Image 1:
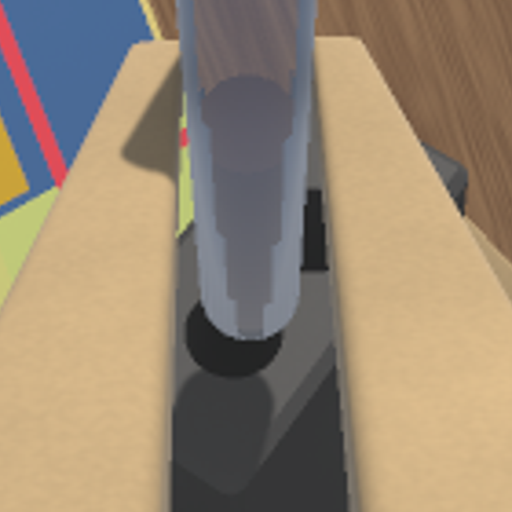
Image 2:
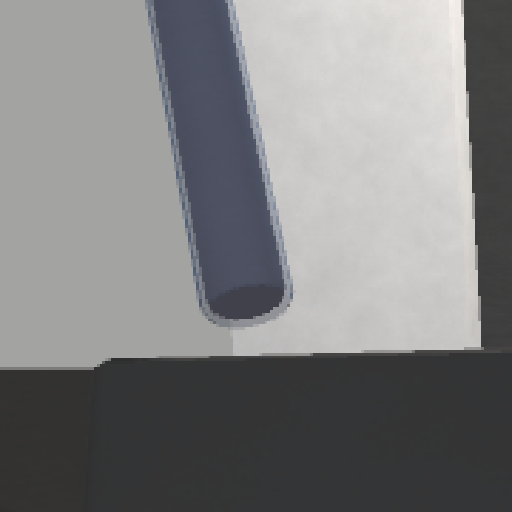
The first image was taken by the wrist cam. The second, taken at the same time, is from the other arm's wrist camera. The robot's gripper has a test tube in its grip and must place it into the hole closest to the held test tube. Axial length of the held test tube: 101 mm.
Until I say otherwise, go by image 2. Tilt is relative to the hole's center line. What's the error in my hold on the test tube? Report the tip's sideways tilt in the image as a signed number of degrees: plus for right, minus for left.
10°
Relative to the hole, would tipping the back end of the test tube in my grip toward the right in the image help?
Yes
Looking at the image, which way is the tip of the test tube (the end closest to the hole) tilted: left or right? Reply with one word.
right
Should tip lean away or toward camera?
toward
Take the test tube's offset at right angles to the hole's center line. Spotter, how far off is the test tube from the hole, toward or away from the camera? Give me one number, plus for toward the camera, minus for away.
+2.5 mm
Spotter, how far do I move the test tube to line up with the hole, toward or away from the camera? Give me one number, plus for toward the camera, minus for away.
-2.5 mm
